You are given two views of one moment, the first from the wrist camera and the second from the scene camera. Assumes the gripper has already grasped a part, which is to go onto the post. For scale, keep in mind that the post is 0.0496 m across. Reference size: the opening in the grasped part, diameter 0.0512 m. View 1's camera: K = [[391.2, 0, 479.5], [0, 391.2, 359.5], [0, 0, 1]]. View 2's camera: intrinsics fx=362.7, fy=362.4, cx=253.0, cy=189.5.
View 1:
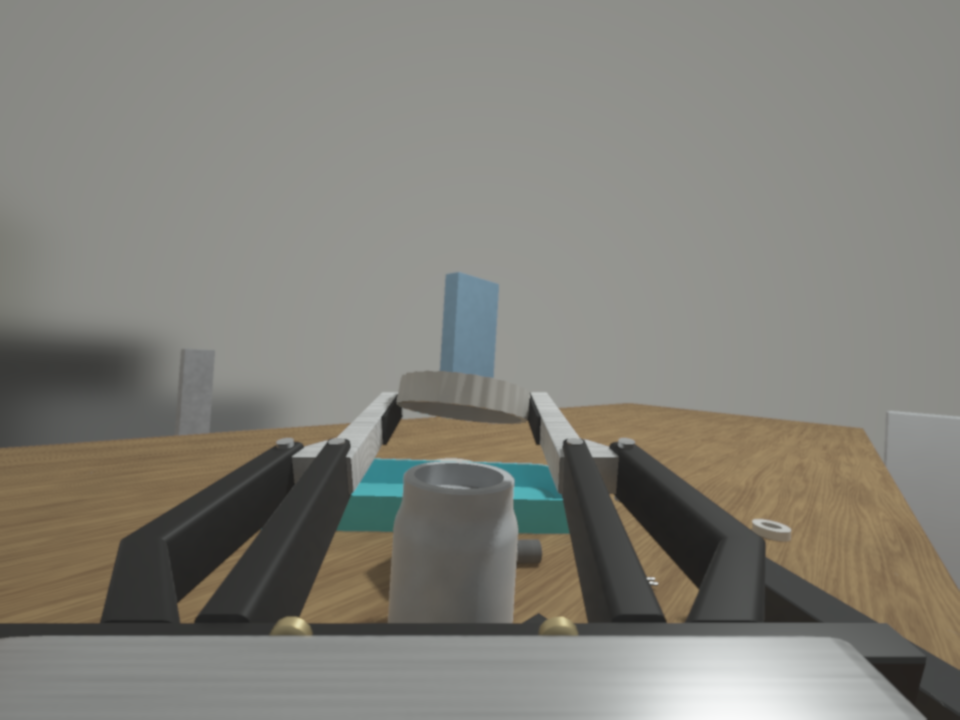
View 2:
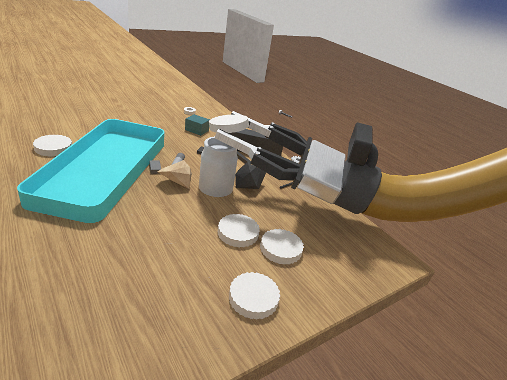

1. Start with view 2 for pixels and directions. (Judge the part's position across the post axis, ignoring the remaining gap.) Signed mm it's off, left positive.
-9.1 mm
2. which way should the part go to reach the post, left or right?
left
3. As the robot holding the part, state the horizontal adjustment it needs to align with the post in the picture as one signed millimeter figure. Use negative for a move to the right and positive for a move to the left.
+9.1 mm
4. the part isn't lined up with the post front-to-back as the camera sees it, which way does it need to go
back, away from the camera
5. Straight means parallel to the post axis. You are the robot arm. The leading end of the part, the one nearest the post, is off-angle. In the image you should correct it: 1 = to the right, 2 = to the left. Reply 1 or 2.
2
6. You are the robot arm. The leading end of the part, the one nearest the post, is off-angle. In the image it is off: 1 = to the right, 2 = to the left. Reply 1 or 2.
1
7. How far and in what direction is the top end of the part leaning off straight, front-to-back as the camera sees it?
7.6° away from the camera
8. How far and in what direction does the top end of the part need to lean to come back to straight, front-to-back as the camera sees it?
7.6° toward the camera
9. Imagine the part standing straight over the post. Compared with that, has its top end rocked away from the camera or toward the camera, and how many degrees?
Away from the camera, 7.6 degrees.
